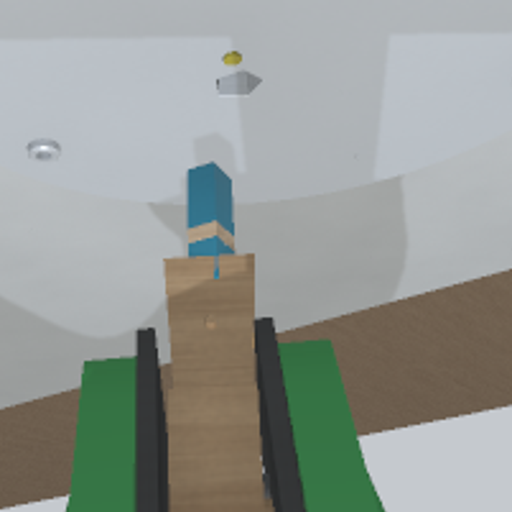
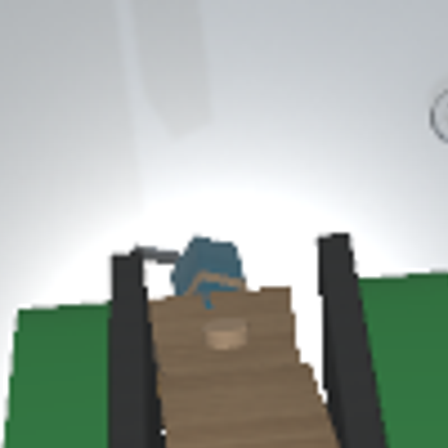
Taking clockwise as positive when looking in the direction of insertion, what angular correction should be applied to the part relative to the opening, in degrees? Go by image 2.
-6°

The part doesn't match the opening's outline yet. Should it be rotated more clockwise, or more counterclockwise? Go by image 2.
It should be rotated more counterclockwise.

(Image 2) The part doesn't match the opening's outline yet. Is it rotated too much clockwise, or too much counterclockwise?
It's rotated too much clockwise.

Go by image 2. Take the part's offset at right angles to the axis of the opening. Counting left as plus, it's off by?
-4.3 mm

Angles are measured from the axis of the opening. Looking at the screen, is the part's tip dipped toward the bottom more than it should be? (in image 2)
No

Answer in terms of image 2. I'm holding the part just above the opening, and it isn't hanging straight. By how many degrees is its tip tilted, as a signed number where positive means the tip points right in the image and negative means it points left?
-4°
